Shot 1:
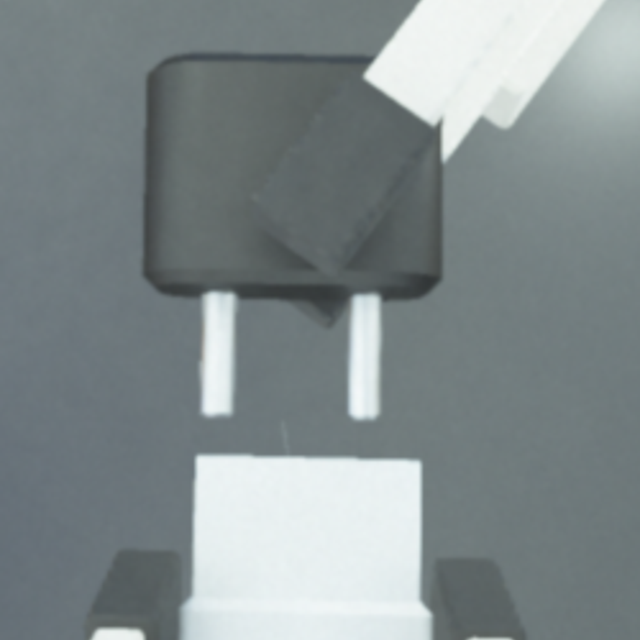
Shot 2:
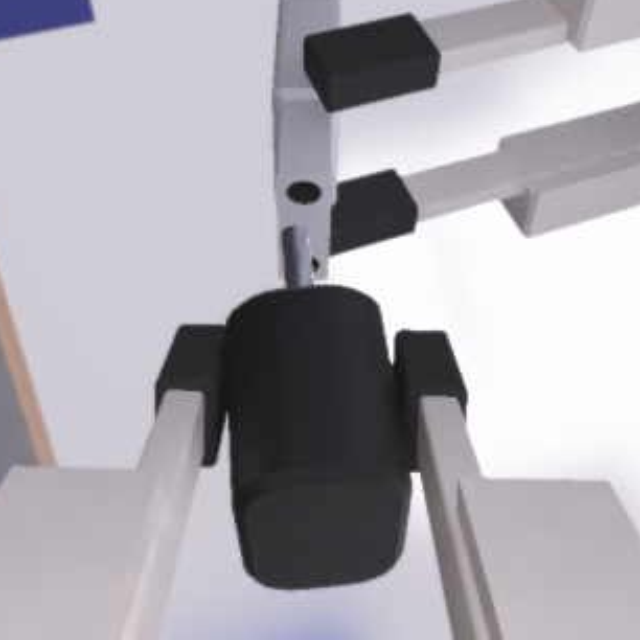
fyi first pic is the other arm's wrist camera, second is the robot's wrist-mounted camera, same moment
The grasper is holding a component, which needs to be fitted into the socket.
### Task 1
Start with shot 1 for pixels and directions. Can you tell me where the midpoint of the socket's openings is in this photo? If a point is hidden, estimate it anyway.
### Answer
(308, 461)
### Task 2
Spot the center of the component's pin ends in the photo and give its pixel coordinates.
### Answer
(290, 417)
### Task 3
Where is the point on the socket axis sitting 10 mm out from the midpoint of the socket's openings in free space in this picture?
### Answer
(310, 384)
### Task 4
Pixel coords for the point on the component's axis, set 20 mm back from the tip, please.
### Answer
(292, 264)
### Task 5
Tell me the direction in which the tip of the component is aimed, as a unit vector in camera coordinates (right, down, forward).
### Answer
[-0.01, 1.00, -0.04]
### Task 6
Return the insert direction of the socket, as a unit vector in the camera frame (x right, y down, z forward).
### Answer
[-0.02, 0.99, -0.16]
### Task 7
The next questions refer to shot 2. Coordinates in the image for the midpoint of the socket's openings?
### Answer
(303, 230)
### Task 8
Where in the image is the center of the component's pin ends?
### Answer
(295, 267)
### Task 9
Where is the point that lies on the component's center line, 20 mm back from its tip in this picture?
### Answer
(307, 374)
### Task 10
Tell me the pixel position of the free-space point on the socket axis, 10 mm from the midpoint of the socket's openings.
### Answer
(302, 278)
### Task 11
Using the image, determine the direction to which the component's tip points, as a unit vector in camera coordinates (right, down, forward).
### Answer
[-0.09, -0.72, 0.69]
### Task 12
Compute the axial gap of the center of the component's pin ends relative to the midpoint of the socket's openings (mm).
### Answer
5.8
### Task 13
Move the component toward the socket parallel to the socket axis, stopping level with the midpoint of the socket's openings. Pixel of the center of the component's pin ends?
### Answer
(296, 239)
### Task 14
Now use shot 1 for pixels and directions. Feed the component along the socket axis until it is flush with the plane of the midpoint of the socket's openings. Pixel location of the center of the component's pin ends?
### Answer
(289, 461)
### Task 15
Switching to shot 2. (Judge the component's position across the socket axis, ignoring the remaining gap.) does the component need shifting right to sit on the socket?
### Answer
yes
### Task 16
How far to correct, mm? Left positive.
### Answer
-1.1 mm
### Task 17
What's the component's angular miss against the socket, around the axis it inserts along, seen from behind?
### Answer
2 degrees counterclockwise
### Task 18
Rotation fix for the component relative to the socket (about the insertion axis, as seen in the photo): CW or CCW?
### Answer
CW
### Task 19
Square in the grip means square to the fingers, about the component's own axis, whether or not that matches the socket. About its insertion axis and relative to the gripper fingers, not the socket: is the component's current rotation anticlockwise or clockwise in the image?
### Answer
anticlockwise
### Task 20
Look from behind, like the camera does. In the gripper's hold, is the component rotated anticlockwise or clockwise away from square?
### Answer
It's rotated anticlockwise by 2 degrees.
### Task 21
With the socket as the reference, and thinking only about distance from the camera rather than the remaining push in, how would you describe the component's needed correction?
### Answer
Closer to the camera
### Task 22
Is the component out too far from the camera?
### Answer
Yes
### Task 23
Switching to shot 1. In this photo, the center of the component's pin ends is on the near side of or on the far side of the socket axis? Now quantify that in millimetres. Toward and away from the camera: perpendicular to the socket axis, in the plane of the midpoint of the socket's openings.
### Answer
1.2 mm to the far side
